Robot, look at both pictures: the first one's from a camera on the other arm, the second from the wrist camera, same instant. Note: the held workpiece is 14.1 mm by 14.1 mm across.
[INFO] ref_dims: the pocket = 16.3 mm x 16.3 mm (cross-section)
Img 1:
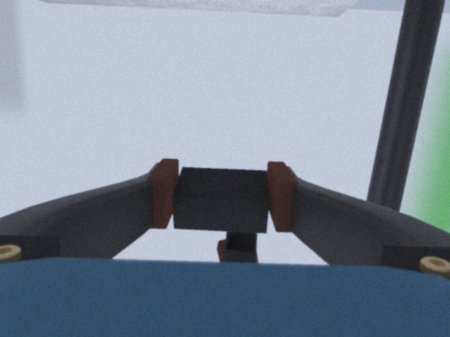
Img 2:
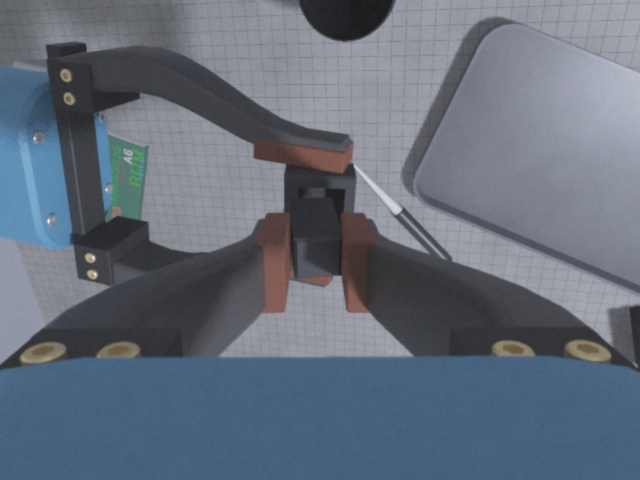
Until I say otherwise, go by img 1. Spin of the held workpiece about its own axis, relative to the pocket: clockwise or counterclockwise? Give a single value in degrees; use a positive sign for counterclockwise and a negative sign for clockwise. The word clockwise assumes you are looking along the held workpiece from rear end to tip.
2
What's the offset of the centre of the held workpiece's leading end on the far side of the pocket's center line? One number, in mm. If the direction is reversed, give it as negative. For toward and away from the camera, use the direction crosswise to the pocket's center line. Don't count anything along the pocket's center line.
-4
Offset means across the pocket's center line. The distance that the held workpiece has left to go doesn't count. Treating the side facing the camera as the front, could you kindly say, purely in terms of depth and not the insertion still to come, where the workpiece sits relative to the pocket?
In front of it
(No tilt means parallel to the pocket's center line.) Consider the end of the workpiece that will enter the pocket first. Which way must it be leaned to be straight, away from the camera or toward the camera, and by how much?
Away from the camera, 6°
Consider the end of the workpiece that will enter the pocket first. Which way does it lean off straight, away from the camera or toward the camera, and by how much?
Toward the camera, 6°
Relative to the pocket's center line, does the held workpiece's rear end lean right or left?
left
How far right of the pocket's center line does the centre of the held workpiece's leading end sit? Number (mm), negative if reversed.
2
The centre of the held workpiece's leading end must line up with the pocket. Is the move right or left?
left
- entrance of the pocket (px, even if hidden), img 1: (236, 214)
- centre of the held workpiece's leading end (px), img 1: (241, 240)
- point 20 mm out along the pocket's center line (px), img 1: (235, 249)
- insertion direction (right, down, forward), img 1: [0.01, -0.88, -0.47]
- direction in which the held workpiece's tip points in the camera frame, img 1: [0.10, -0.82, -0.57]
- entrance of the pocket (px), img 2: (321, 209)
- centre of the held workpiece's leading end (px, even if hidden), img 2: (309, 215)
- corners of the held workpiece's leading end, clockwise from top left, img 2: (290, 200), (327, 198), (327, 230), (291, 232)
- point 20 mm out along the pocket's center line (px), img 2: (321, 234)
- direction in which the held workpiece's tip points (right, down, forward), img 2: [-0.11, -0.53, 0.84]
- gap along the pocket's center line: 11 mm
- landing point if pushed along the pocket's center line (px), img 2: (309, 202)
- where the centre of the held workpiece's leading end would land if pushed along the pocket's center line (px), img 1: (242, 220)
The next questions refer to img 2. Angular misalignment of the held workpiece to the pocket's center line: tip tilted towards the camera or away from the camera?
towards
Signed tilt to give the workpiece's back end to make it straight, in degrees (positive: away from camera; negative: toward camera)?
-6°
